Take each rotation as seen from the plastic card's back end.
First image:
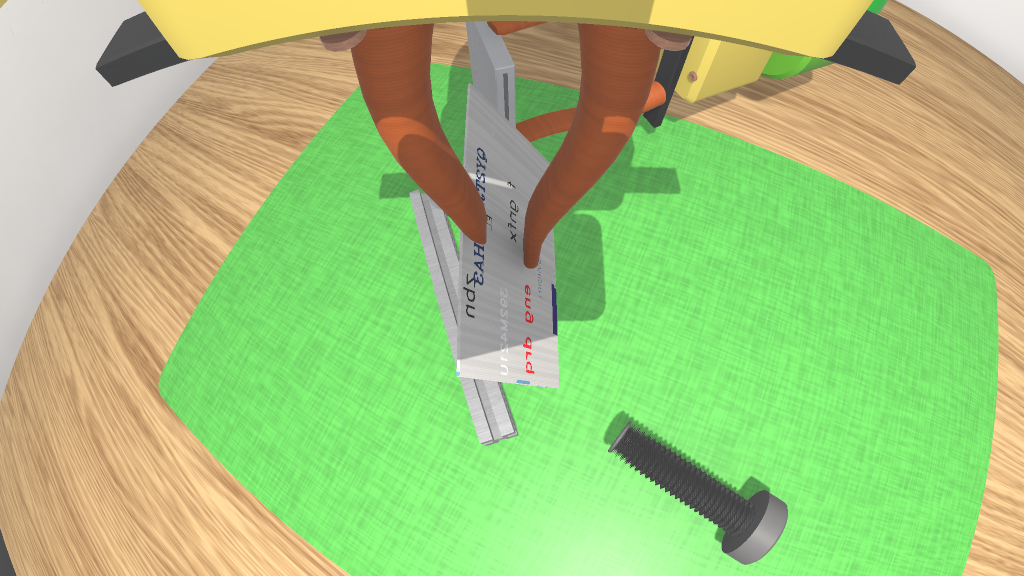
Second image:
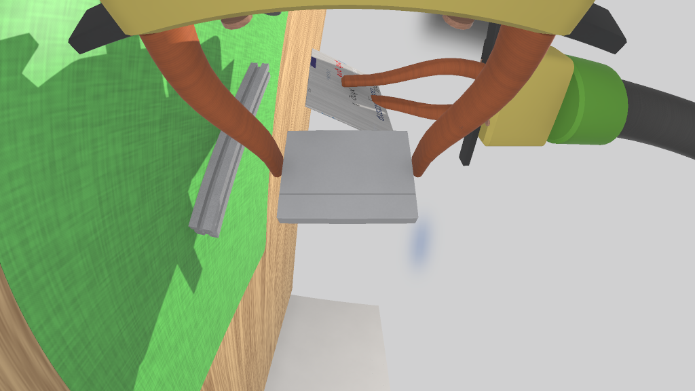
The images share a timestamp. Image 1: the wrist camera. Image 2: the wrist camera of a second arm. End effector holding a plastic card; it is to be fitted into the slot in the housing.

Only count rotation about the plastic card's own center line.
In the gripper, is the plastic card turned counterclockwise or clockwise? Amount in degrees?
Counterclockwise, 31.3 degrees

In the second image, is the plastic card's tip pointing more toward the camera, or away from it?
Toward
